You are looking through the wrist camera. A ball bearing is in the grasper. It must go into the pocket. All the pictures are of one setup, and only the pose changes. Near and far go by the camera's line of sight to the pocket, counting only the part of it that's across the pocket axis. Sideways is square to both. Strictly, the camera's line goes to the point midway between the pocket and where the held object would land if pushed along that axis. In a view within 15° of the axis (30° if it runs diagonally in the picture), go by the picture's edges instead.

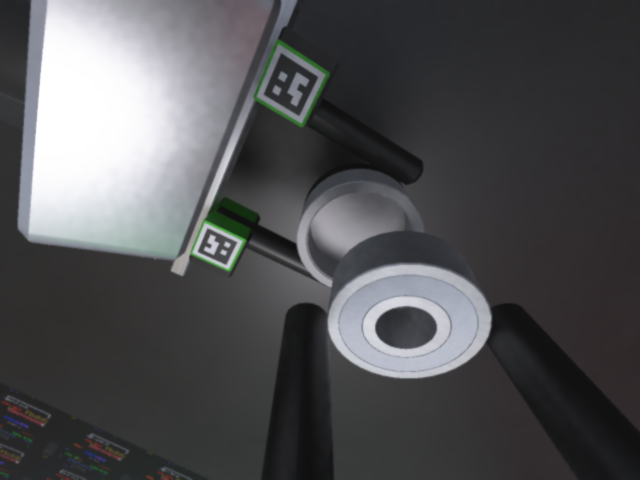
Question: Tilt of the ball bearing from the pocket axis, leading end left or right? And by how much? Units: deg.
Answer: right, 5.0 degrees
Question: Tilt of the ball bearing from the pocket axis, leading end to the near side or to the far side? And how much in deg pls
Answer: near side, 0.9 degrees
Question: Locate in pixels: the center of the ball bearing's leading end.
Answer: (399, 290)

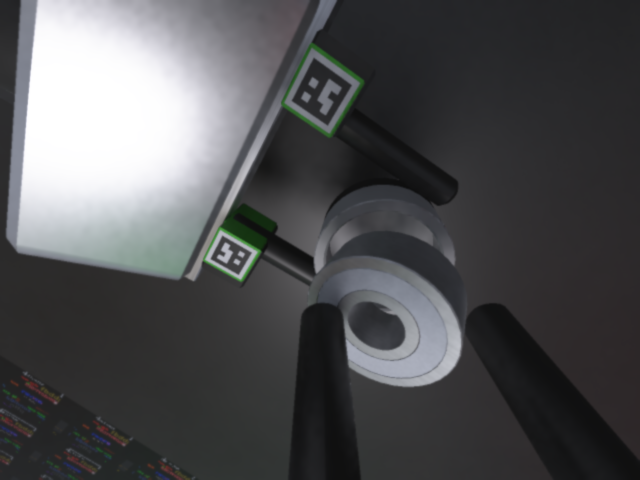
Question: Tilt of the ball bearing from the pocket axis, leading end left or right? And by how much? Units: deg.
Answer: right, 19.4 degrees
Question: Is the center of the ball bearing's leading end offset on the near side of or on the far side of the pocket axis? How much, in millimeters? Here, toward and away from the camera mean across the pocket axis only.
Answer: near side, 1.7 mm
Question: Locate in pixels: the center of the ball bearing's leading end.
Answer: (391, 293)

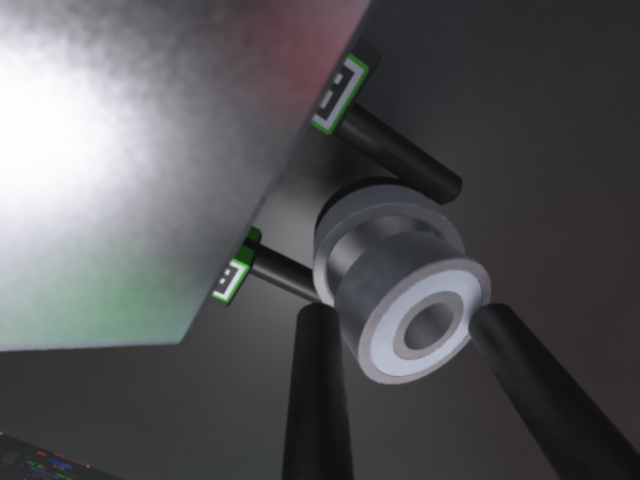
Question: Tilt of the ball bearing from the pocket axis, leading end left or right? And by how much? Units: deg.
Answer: left, 20.0 degrees
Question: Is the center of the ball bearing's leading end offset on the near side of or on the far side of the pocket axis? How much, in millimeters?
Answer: near side, 0.1 mm
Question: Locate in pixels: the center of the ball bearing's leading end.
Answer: (395, 292)

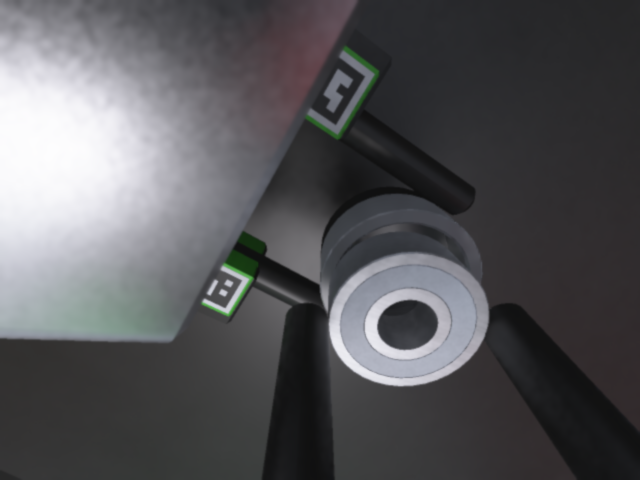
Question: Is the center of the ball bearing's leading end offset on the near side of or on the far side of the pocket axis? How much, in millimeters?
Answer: far side, 0.4 mm
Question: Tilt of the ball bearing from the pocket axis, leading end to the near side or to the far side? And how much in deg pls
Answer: far side, 4.0 degrees
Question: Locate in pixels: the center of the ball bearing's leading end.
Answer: (395, 294)

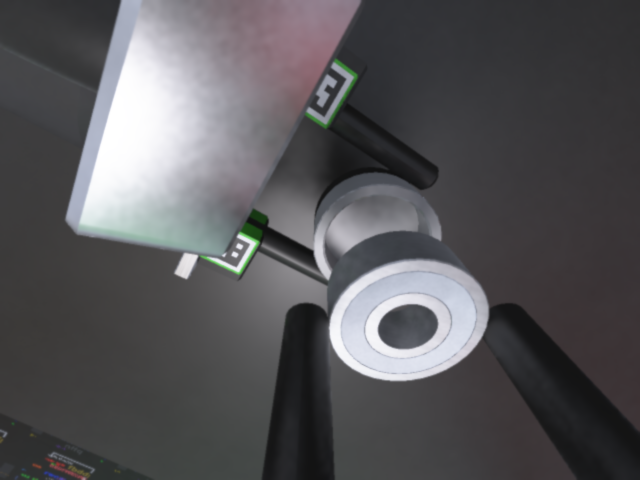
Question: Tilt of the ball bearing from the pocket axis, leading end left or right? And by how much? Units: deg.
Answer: 0.0 degrees
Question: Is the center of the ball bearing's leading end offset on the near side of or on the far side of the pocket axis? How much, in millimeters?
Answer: 0.0 mm
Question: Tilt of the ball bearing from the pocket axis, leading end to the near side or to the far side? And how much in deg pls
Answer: 0.0 degrees
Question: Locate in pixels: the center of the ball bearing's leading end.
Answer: (394, 291)
